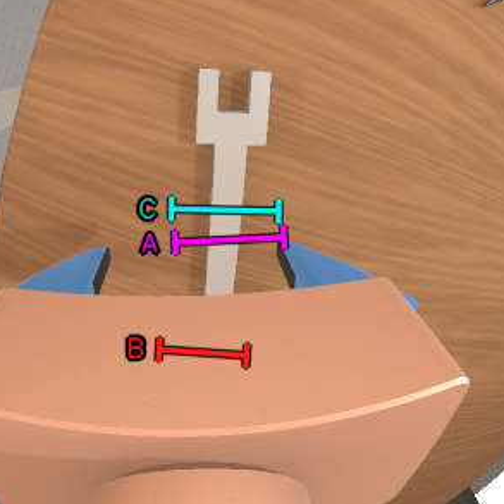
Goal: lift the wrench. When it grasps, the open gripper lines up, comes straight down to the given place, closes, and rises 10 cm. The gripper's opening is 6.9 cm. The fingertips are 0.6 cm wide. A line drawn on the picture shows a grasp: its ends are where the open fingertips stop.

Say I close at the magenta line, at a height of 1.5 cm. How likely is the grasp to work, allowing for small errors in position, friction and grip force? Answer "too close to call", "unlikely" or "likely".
unlikely
